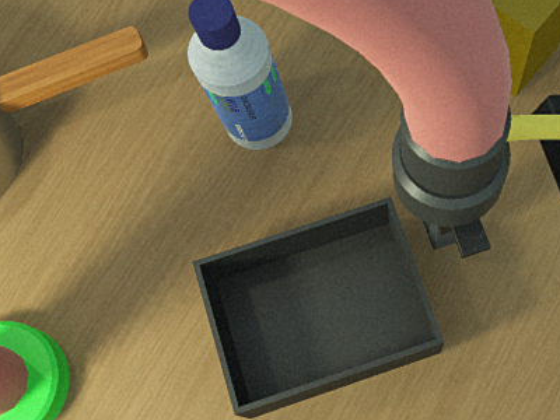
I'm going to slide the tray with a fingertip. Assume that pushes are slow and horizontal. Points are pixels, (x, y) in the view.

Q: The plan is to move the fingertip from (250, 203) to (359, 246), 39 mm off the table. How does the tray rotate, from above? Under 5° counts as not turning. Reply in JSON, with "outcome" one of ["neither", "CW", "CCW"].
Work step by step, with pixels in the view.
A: In the view, it goes mostly right.
The center of mass is at (321, 310). Projected to the push's height, it's at (317, 303).
The push's line passes above the center of mass.
Pushing right, above the center of mass, turns it clockwise.
Answer: {"outcome": "CW"}
